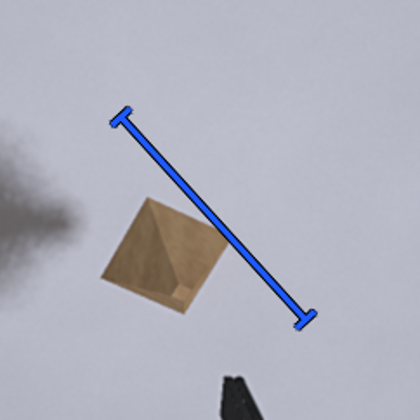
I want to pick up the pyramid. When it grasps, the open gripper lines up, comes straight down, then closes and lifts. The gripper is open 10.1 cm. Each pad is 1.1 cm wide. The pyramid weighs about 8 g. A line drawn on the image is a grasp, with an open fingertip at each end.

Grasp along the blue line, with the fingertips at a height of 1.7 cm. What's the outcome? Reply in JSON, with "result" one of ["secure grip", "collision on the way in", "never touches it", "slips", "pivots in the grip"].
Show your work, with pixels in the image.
Open fingertips: (120, 117) and (305, 319)
Way in: clear.
Between the pads: nothing. They close 0.7 cm to the side of it.
Answer: {"result": "never touches it"}
